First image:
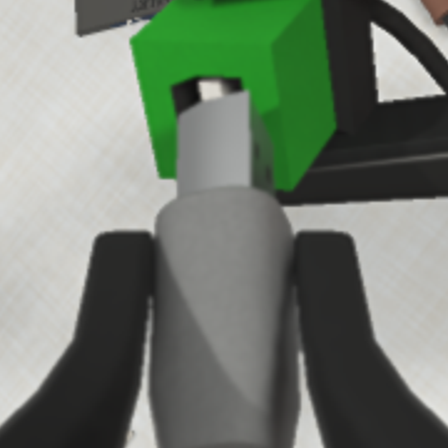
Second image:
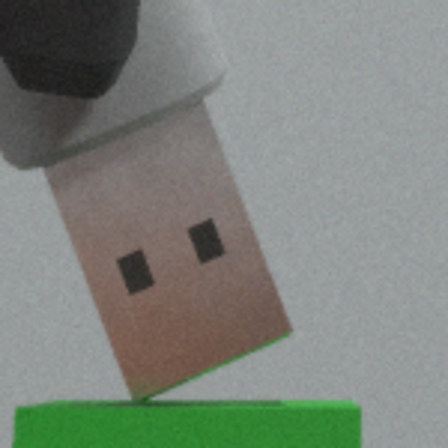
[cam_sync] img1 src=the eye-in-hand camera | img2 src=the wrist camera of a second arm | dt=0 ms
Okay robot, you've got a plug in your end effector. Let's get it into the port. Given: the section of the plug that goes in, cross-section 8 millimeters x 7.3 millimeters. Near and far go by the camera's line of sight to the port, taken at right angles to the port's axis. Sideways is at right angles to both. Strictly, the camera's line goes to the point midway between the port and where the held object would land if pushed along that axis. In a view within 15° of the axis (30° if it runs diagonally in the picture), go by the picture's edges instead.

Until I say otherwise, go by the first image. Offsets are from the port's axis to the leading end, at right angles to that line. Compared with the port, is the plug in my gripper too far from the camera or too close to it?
It's too close to the camera.

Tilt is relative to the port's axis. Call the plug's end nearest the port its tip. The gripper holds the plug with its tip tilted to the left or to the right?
The tip is tilted to the left.

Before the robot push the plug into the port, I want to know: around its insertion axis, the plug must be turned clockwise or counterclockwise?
Clockwise

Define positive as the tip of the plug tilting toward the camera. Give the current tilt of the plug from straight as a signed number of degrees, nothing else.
1.8

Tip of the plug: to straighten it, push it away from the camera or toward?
Away

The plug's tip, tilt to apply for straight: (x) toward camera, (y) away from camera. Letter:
y

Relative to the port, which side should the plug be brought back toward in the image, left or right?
Left

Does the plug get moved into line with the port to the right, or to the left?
left

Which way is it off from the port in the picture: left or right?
Right
